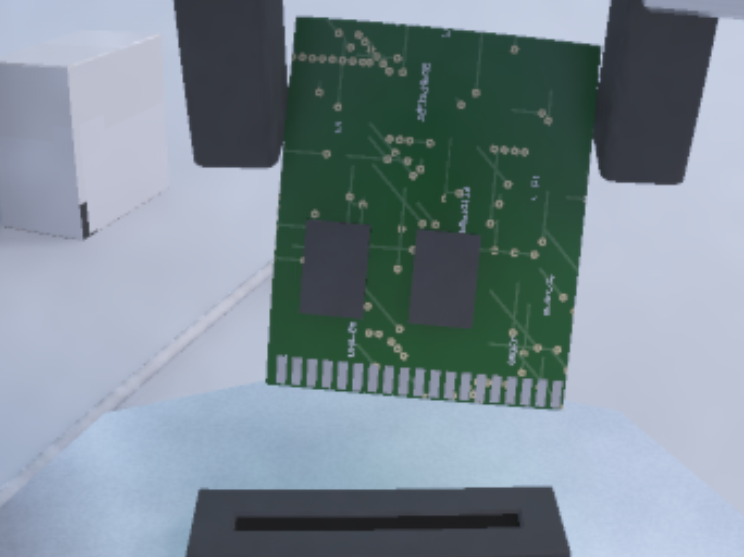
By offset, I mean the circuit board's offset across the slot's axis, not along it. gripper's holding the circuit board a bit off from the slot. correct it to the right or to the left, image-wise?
to the left
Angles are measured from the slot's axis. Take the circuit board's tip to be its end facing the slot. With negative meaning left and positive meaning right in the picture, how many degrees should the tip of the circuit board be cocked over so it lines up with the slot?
4°
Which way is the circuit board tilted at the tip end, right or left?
Left
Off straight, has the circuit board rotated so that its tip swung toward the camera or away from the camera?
Toward the camera
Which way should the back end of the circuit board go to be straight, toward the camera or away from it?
Toward the camera, by 18°.
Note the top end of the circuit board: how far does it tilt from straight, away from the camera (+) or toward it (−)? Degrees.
18°
